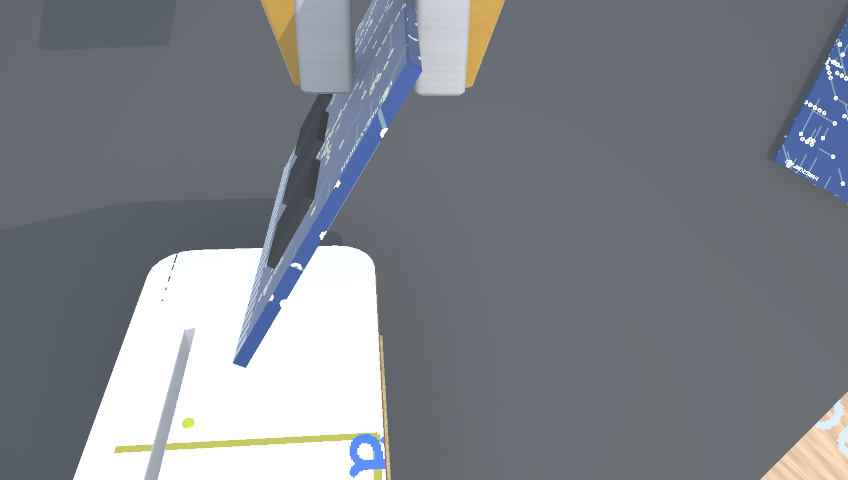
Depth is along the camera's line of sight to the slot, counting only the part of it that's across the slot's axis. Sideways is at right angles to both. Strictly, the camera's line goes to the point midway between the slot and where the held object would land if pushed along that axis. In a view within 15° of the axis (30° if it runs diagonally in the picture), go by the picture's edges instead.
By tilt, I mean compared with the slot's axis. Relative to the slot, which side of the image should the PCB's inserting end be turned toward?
Right

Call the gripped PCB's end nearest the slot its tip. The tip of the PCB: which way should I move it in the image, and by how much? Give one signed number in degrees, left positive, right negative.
-27°

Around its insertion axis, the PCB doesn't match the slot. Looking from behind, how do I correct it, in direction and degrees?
Counter-clockwise by 3°

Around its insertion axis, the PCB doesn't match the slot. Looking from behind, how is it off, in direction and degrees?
Clockwise by 3°

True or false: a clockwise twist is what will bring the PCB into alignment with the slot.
False

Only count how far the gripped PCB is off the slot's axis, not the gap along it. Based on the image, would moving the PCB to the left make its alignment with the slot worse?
No

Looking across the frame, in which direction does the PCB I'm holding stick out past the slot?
To the right.
